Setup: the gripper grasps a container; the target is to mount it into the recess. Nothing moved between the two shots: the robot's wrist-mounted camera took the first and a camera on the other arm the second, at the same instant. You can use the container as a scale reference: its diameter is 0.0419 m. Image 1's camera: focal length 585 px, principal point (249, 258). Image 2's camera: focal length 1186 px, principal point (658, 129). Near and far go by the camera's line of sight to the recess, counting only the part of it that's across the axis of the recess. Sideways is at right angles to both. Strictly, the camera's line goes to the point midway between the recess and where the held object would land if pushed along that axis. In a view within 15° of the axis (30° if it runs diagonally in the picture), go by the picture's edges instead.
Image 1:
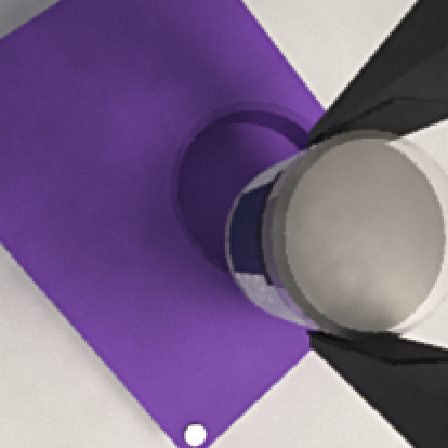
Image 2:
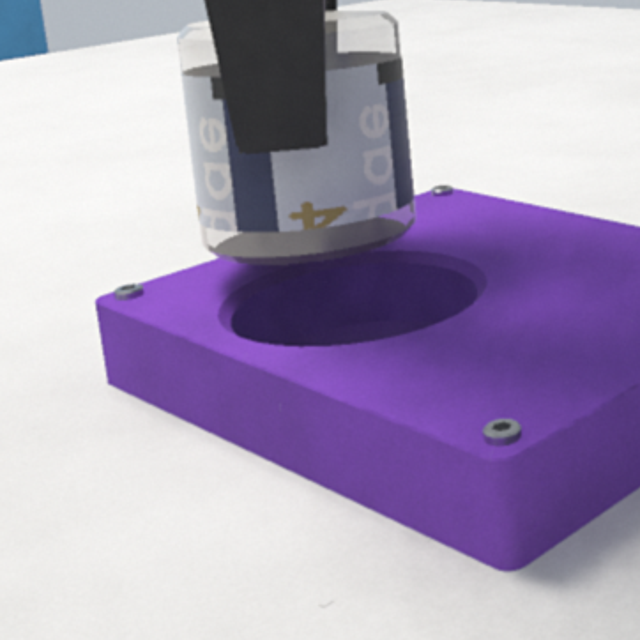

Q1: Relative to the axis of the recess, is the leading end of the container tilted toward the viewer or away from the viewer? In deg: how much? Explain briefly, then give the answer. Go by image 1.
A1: If it were straight, the container would be seen about 21° from end-on
It's seen about 20° from end-on
Its tail end leans 21 - 20 = 1° toward the viewer, so its leading end points away from the viewer
Final answer: Away, 1 degree
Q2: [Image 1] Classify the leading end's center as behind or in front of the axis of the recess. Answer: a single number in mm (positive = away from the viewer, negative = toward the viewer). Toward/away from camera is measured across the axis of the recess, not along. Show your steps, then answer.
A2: Image 1: leading end at (299, 241), recess at (261, 189)
Image 2: leading end at (312, 238), recess at (355, 293)
Let g be the gap along the axis, d the offset away from image 1's camera, and s the offset downward in image 1
s ≈ 17.3 mm
In image 1 it looks 1.1 mm out along the axis: 0.33 g + 0.93 d - 0.15 s = 1.1
In image 2 it looks 12.2 mm out along the axis: 0.94 g - 0.12 d + 0.32 s = 12.2
Solving: g = 7.3 mm, d = 1.4 mm
Final answer: 1.4
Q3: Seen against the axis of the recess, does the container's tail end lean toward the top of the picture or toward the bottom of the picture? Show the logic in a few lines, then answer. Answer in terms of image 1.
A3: Leading end at (299, 241)
30 mm back along its center line: (346, 237)
If it were straight, that would be at (346, 228)
The difference has a component of 8.3 px toward the bottom of the picture
At about 4.56 px/mm, that's 8.3 / 4.56 = 1.8 mm
Its tail end leans asin(1.8 / 30) = 3° that way, so its leading end points toward the top of the picture
Final answer: Down
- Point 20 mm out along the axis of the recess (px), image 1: (284, 174)
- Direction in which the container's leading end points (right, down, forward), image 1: [-0.26, 0.00, 0.97]
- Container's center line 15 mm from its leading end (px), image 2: (304, 165)
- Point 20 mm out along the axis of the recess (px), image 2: (345, 194)
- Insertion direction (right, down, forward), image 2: [0.04, 0.97, 0.23]
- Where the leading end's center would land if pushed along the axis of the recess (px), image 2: (316, 272)
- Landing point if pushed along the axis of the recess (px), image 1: (290, 244)
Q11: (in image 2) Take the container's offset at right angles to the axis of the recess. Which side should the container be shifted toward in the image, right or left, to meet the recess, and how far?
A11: Right, 7.1 mm
